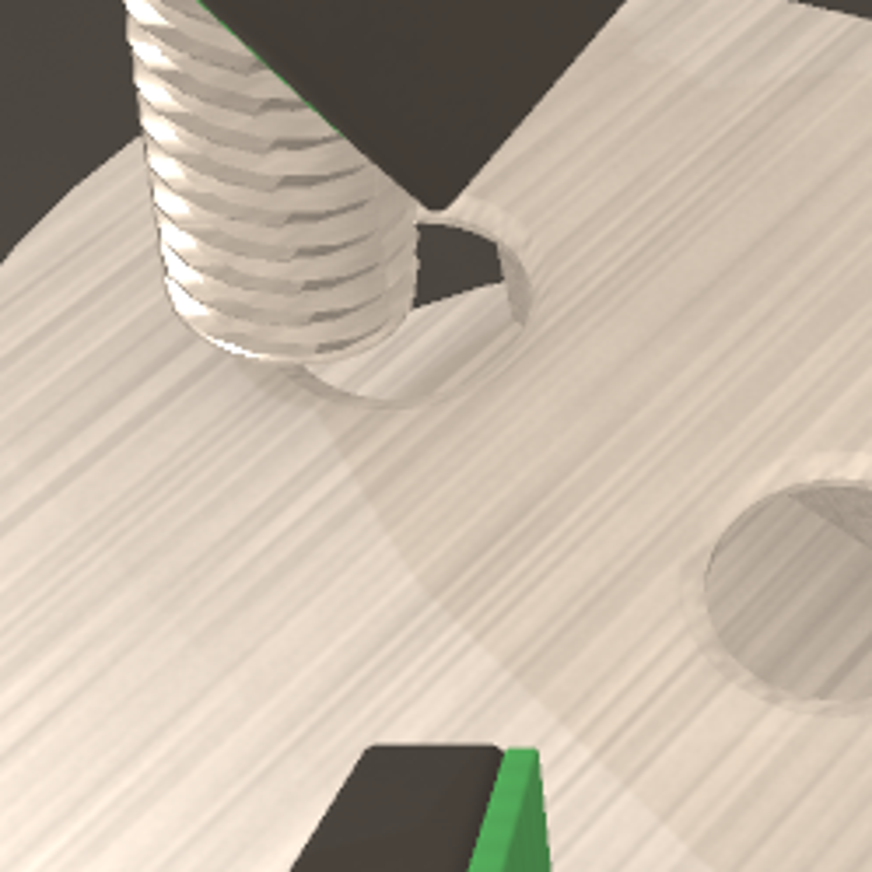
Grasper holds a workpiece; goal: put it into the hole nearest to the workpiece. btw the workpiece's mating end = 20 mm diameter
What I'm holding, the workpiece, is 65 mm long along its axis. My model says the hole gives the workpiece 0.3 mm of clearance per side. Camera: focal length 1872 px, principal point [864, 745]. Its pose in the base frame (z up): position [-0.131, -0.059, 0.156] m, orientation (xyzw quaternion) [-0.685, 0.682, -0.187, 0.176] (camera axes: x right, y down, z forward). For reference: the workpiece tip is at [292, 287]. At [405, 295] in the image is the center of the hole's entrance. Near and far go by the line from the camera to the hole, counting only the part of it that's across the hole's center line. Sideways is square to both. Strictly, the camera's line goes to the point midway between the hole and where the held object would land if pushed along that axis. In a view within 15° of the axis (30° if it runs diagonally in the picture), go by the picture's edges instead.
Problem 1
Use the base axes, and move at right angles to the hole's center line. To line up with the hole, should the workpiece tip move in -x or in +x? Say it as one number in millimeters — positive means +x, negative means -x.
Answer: 2.9
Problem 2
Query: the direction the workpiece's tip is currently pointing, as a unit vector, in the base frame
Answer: [-0.10, 0.17, -0.98]
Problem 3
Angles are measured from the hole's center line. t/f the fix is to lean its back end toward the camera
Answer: true
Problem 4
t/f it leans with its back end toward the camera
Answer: false
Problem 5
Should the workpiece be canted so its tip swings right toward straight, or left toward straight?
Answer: Right
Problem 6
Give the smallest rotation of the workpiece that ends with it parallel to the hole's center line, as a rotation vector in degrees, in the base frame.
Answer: [-10, -6, 0]
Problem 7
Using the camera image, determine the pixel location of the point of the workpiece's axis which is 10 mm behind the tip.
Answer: [284, 186]
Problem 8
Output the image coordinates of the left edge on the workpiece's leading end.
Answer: [175, 299]
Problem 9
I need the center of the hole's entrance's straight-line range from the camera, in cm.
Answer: 16.5 cm
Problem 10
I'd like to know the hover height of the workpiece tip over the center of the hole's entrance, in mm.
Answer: 3.9
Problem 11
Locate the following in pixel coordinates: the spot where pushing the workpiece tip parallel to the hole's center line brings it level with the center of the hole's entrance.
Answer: [304, 321]
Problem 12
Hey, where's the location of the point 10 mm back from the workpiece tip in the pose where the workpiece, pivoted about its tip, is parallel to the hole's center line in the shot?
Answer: [259, 194]
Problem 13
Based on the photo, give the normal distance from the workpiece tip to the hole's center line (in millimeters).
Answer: 8.5
